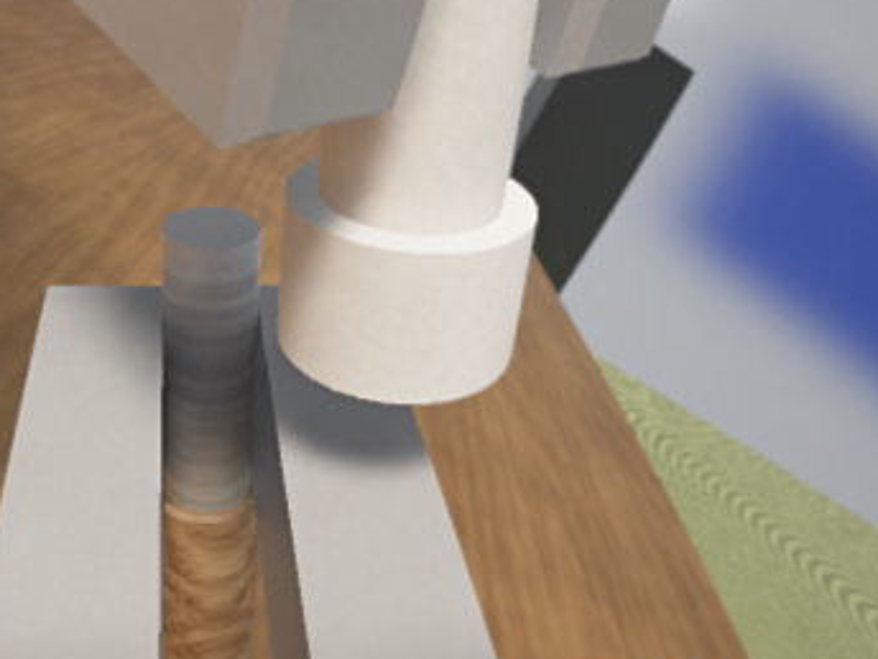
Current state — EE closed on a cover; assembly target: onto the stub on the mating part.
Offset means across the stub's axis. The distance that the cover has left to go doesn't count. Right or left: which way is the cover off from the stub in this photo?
It's off to the right.
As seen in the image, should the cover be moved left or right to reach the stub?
Left
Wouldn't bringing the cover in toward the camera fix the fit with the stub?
No
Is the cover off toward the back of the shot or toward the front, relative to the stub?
Toward the front
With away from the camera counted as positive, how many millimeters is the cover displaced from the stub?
-22 mm
